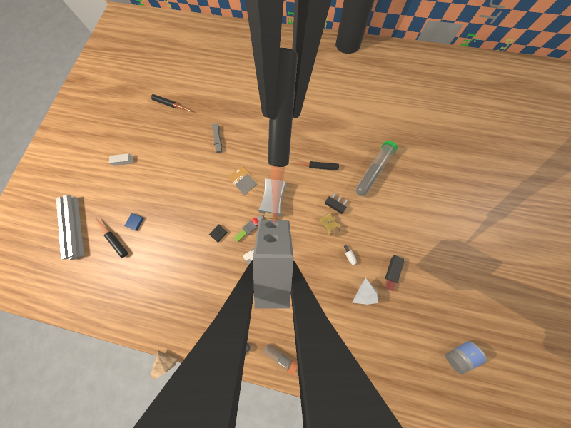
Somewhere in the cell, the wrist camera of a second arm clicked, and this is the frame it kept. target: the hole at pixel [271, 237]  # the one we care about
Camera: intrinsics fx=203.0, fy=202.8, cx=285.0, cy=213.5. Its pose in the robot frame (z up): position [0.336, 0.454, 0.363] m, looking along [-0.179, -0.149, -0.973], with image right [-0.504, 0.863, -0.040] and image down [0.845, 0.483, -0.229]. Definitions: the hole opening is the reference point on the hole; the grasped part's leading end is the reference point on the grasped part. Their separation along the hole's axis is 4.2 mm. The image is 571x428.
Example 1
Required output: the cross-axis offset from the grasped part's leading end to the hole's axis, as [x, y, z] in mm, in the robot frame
[7.5, 2.8, 9.5]

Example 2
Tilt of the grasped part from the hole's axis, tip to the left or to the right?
left

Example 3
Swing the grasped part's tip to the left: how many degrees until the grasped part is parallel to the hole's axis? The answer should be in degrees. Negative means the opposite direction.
-2

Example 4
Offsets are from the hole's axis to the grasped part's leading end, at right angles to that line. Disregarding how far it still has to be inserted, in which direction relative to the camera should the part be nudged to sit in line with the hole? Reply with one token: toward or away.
toward

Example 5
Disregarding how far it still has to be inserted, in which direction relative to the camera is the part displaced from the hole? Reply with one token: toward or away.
away

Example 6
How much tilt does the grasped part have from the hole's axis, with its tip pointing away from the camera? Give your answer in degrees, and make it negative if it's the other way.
0

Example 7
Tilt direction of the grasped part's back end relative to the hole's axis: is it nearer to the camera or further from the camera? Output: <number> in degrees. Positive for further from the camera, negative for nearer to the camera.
0

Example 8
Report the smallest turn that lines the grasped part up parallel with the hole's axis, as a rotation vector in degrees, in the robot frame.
[1, 1, 1]
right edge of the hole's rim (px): (278, 237)
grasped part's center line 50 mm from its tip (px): (279, 148)
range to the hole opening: 13.3 cm
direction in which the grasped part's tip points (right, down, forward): [-0.08, 0.89, 0.45]
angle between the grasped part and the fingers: 5°
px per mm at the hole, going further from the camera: 0.9
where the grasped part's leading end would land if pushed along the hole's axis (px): (274, 228)
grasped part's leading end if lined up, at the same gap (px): (271, 232)
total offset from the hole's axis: 0.012 m
